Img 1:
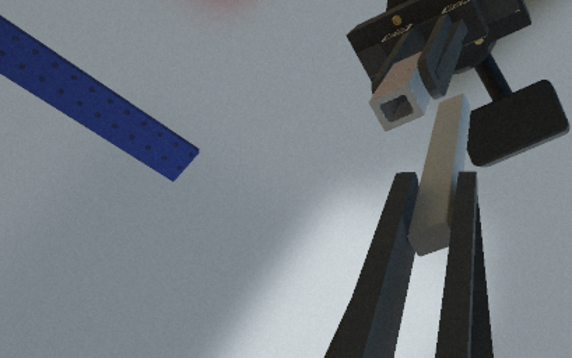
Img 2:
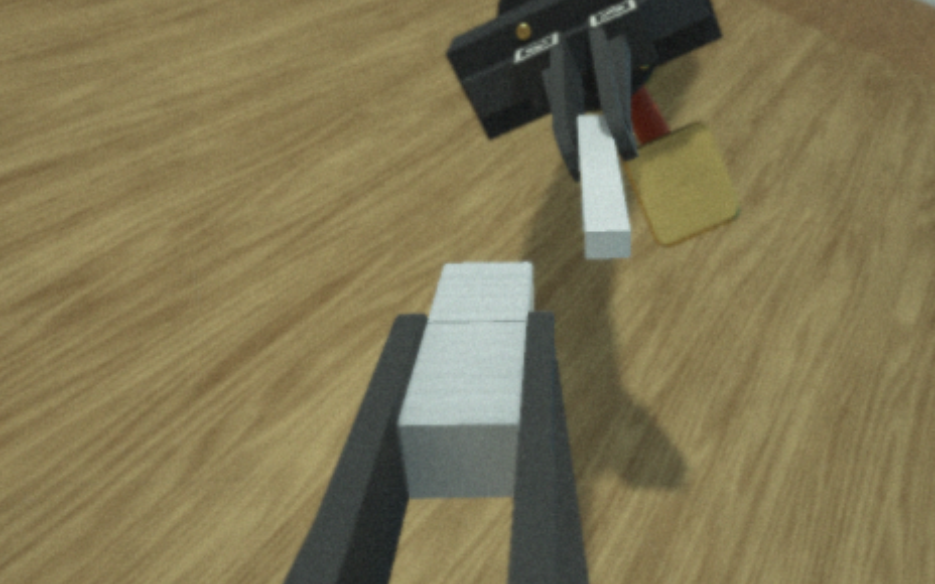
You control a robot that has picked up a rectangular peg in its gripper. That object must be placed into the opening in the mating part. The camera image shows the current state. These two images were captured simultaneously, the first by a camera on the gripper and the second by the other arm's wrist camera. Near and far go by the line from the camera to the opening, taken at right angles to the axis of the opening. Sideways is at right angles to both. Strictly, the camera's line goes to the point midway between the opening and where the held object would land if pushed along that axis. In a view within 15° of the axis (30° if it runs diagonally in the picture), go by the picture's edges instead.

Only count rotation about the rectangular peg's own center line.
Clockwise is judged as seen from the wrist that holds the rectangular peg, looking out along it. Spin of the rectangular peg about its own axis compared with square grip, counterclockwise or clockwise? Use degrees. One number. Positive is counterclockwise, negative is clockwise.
22

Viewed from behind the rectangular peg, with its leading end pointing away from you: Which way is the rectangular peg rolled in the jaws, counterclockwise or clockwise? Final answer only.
counterclockwise

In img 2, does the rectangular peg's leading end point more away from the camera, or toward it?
toward

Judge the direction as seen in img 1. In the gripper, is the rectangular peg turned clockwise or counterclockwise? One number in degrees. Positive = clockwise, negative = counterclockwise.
-22

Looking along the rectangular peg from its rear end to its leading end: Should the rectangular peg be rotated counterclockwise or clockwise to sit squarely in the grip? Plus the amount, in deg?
22 degrees clockwise
